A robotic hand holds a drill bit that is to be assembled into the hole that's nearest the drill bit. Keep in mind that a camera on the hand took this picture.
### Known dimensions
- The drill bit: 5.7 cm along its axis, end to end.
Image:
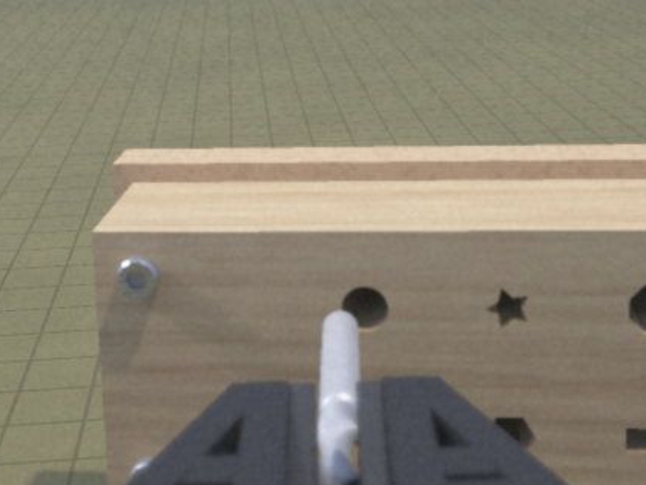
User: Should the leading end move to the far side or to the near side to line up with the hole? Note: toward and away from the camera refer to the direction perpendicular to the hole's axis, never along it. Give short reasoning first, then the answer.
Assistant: Leading end at (340, 327), hole at (364, 309)
Gap along the axis ≈ 8.8 mm
Pushed straight in, it lands at (345, 297)
Its miss has a component of 8.6 px to the near side
Scale that way ≈ 7.99 px/mm
Offset = 8.6 / 7.99 = 1.1 mm
Answer: Far side
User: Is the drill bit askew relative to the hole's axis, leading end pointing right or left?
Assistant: Left
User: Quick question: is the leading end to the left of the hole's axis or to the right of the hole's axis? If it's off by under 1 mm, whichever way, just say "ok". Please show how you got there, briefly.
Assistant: Leading end at (340, 327), hole at (364, 309)
Gap along the axis ≈ 8.8 mm
Pushed straight in, it lands at (345, 297)
Its miss has a component of 20.7 px left
Scale that way ≈ 8.44 px/mm
Offset = 20.7 / 8.44 = 2.5 mm
Answer: Left
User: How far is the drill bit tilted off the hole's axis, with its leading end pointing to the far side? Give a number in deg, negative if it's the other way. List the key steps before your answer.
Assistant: Leading end at (340, 327)
30 mm back along its center line: (340, 436)
If it were straight, that would be at (316, 465)
The difference has a component of 31.9 px to the near side
At about 10.69 px/mm, that's 31.9 / 10.69 = 3.0 mm
Its tail end leans asin(3.0 / 30) = 6° that way, so its leading end points to the far side
Answer: 6
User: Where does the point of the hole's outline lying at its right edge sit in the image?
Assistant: (388, 312)
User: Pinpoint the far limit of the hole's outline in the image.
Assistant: (361, 331)
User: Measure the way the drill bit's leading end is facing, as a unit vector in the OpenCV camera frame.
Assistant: [0.01, -0.07, 1.00]
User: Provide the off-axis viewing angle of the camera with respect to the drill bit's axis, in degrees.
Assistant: 18
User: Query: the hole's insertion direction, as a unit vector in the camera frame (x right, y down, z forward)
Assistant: [0.08, -0.16, 0.98]
